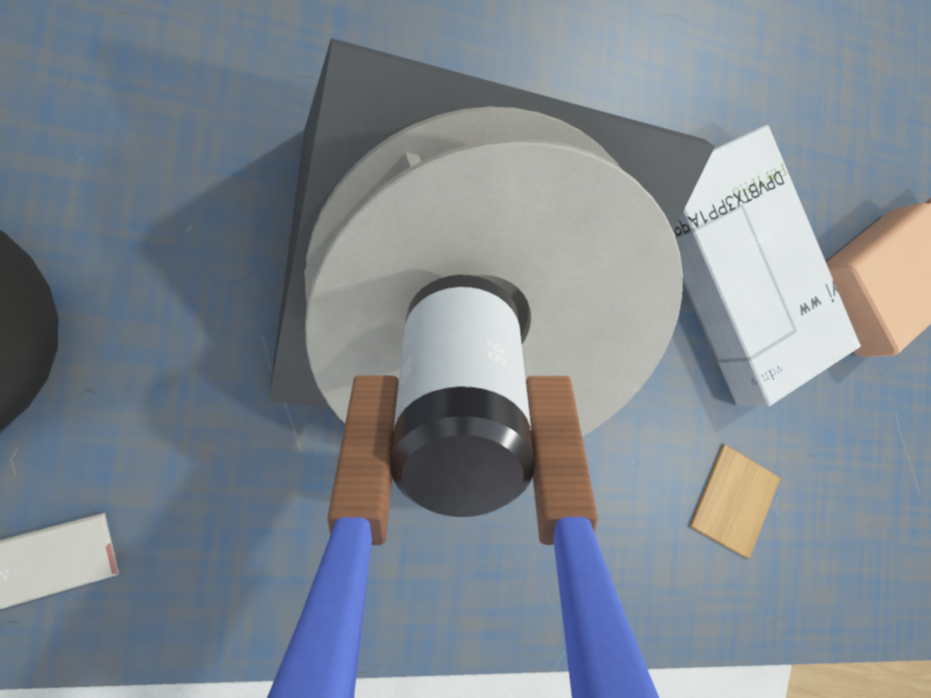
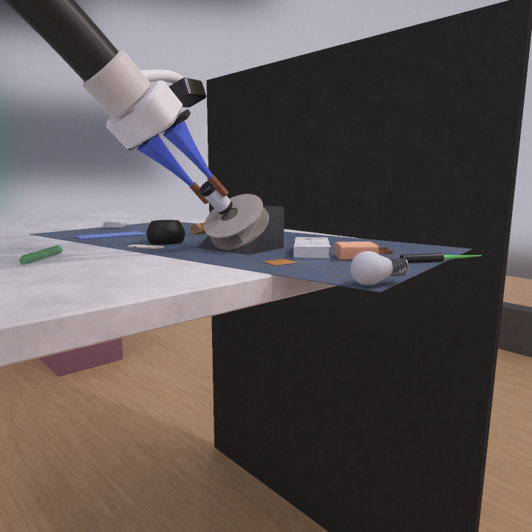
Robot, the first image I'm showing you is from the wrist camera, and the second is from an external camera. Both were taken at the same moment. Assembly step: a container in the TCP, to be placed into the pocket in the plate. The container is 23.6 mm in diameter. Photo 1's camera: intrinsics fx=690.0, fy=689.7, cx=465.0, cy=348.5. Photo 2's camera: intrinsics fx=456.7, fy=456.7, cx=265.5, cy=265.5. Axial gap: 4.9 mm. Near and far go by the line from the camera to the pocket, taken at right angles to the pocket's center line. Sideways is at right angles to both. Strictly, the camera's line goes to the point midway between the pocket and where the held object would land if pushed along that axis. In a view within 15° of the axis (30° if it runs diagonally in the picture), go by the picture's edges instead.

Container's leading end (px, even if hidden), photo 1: (462, 316)
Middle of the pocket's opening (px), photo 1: (474, 326)
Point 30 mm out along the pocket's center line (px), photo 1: (506, 412)
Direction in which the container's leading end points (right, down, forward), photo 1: [-0.01, -0.61, 0.79]
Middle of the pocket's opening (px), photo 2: (229, 214)
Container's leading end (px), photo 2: (226, 209)
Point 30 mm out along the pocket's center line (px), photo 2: (219, 197)
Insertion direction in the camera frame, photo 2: [0.38, 0.68, 0.63]
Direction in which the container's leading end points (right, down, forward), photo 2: [0.55, 0.62, 0.56]
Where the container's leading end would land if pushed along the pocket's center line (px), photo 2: (228, 211)
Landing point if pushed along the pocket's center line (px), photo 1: (457, 304)
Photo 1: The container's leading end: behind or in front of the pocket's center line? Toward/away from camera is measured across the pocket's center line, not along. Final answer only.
In front
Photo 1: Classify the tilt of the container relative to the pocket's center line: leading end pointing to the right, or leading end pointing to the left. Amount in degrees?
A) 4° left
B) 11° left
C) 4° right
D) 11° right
D
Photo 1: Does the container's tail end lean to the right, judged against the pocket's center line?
No
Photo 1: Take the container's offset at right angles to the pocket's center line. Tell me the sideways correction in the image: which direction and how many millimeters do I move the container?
Right, 1.9 mm
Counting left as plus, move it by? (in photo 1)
-1.9 mm
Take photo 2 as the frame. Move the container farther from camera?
No
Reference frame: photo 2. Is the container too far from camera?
Yes
